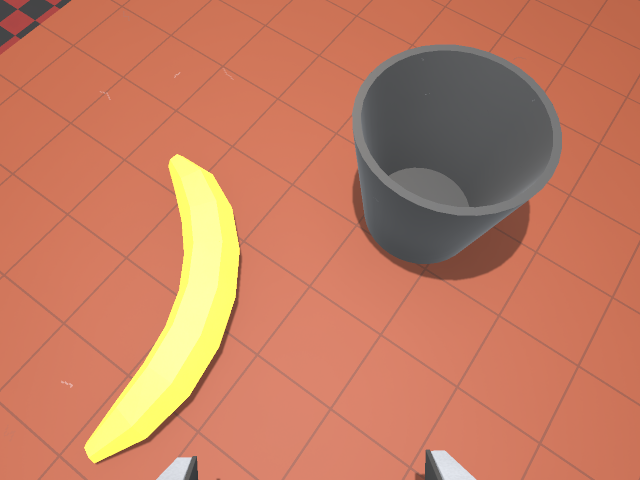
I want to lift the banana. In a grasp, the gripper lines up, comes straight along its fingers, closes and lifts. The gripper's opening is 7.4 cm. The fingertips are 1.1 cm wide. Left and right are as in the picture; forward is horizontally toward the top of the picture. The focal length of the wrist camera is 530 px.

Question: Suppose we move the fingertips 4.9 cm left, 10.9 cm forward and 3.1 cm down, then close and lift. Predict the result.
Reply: It slips out as the fingers close.

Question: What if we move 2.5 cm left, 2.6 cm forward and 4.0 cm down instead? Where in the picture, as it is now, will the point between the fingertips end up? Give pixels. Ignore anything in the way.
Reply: (252, 402)

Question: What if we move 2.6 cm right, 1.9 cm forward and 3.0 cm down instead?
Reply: (376, 417)

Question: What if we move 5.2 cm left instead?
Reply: (150, 467)

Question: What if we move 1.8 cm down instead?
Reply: (311, 469)
